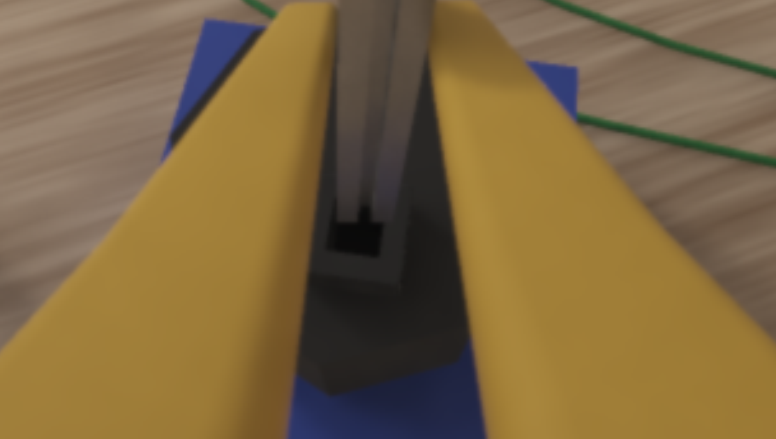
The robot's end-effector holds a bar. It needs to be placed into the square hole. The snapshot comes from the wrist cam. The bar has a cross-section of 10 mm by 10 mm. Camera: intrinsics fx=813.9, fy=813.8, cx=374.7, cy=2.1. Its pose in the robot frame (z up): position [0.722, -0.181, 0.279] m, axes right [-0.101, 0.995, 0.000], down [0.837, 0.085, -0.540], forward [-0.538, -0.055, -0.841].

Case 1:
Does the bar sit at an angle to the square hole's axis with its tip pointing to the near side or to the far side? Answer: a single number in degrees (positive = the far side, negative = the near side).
0
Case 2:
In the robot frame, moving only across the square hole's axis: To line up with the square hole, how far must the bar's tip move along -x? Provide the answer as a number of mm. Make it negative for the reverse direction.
2
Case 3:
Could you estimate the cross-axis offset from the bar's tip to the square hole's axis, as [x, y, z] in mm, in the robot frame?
[-1.7, -2.2, 0.0]
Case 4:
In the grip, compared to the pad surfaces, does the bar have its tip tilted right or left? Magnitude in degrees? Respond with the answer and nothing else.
Left, 3°
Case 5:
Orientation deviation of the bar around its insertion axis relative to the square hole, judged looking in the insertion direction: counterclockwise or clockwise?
counterclockwise
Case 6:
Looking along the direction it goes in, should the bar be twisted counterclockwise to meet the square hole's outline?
No.
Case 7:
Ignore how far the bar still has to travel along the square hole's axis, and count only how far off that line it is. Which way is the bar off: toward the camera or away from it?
Toward the camera, 2 mm.
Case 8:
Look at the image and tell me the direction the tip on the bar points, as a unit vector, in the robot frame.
[0.00, -0.04, -1.00]
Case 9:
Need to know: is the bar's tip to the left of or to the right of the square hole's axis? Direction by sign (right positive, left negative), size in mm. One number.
2
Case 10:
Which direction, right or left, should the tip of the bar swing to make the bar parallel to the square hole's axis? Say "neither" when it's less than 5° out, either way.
neither
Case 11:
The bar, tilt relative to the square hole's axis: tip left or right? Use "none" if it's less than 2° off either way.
Left
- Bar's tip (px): [364, 194]
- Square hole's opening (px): [356, 227]
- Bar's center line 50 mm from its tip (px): [376, 63]
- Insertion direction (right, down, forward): [0.00, 0.54, 0.84]
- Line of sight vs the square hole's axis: 17°
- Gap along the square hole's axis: 26 mm
